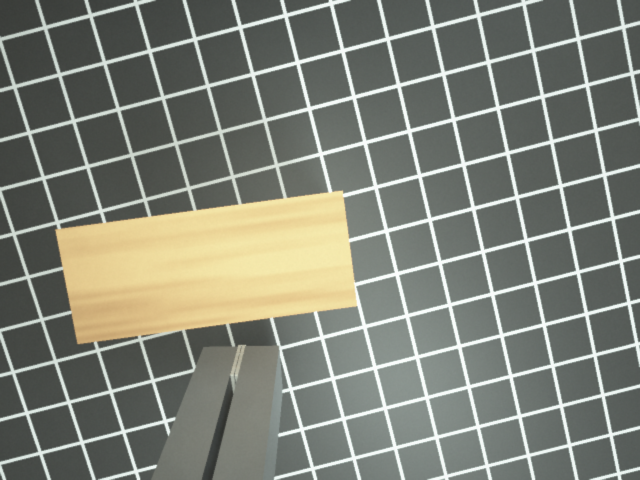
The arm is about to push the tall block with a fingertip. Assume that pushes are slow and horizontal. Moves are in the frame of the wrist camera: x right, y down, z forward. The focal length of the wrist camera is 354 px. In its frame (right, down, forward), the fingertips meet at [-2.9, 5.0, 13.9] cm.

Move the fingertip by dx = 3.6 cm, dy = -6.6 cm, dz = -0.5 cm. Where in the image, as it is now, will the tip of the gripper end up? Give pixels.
[337, 198]

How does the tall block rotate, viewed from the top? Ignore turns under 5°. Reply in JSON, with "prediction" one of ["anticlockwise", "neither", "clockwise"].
{"prediction": "anticlockwise"}
